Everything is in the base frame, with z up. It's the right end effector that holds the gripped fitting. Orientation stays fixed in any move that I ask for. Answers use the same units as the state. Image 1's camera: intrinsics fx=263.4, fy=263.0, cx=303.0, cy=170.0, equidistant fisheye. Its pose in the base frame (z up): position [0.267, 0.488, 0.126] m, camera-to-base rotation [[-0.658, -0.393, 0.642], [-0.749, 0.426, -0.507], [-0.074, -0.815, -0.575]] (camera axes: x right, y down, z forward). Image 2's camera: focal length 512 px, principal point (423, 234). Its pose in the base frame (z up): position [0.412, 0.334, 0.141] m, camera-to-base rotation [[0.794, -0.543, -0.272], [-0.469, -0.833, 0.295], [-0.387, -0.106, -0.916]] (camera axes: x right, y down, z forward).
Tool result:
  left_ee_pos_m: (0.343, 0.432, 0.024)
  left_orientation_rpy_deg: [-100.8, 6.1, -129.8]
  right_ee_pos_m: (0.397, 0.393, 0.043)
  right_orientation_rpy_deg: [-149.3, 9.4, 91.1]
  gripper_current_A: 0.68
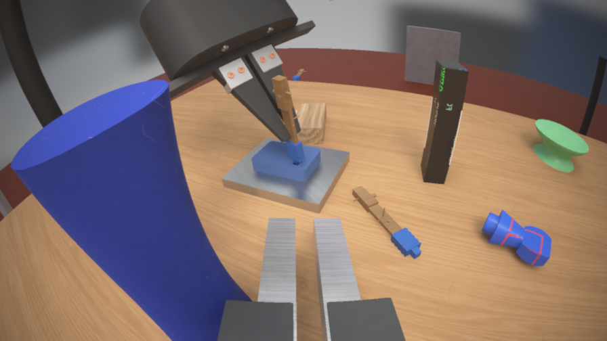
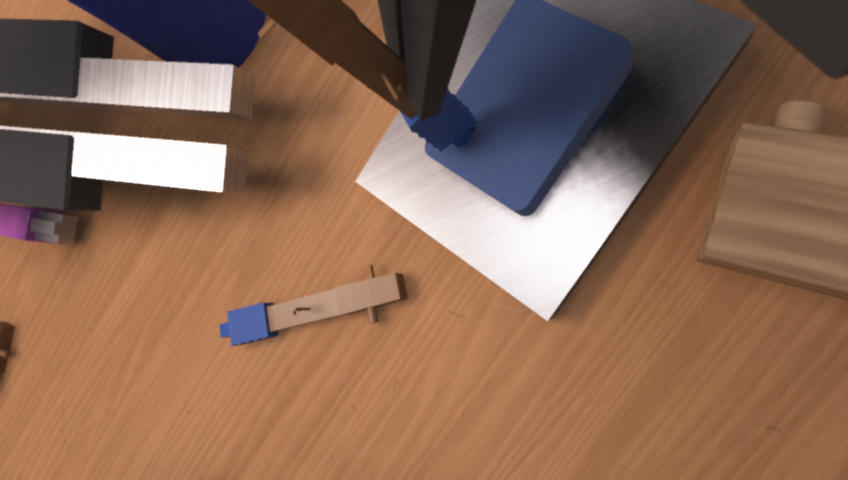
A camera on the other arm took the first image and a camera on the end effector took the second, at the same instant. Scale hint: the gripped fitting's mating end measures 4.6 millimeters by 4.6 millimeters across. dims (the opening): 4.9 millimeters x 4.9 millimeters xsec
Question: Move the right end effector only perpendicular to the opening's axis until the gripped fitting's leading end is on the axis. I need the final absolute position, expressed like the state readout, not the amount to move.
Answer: (0.398, 0.394, 0.043)
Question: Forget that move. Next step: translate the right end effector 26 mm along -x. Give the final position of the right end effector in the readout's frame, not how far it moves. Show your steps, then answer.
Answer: Now at (0.397, 0.393, 0.043)
Move by (-0.026, 0.000, 0.000)
x: 0.397 - 0.026 = 0.371
y: 0.393 + 0.000 = 0.393
z: 0.043 + 0.000 = 0.043
Answer: (0.371, 0.393, 0.043)
